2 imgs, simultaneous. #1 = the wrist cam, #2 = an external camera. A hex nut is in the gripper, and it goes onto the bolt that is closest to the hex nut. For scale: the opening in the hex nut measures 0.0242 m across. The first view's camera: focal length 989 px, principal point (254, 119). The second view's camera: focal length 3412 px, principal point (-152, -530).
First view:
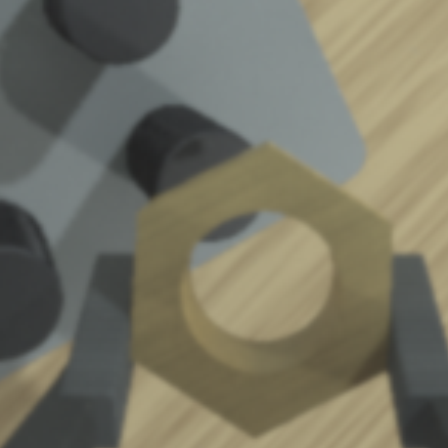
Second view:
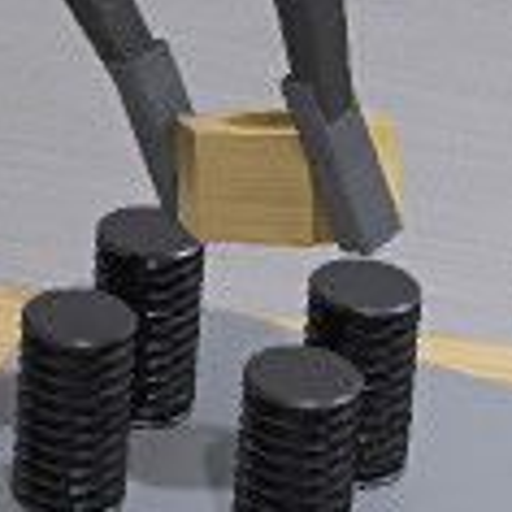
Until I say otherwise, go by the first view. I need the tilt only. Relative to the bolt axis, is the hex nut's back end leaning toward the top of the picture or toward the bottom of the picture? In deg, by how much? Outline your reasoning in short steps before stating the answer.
Leading end at (261, 269)
20 mm back along its center line: (261, 291)
If it were straight, that would be at (299, 308)
The difference has a component of 17.7 px toward the top of the picture
At about 6.37 px/mm, that's 17.7 / 6.37 = 2.8 mm
Its back end leans asin(2.8 / 20) = 8° that way, so its leading end points toward the bottom of the picture
Answer: up, 8°
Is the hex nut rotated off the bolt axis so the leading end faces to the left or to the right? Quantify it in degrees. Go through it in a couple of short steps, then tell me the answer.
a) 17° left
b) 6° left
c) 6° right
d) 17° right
Leading end at (261, 269)
20 mm back along its center line: (261, 291)
If it were straight, that would be at (299, 308)
The difference has a component of 36.2 px to the left
At about 6.34 px/mm, that's 36.2 / 6.34 = 5.7 mm
Its back end leans asin(5.7 / 20) = 17° that way, so its leading end points to the right
Answer: d
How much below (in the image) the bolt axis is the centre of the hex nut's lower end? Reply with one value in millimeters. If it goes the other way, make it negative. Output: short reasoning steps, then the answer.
Leading end at (261, 269), bolt at (214, 187)
Gap along the axis ≈ 33.2 mm
Pushed straight on, it lands at (214, 222)
Its miss has a component of 34.7 px toward the bottom of the picture
Scale that way ≈ 4.83 px/mm
Offset = 34.7 / 4.83 = 7.2 mm
Answer: +7.2
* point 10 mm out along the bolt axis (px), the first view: (226, 198)
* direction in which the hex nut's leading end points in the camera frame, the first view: [0.01, -0.01, 1.00]
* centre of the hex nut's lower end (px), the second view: (288, 227)
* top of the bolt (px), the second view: (302, 373)
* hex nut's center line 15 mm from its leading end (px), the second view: (285, 148)
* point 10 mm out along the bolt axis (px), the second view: (306, 326)
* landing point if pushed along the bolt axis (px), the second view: (276, 383)
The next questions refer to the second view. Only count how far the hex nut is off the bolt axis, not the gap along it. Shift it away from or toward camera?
Away
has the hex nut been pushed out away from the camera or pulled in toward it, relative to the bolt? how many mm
pulled in toward the camera, 5.3 mm
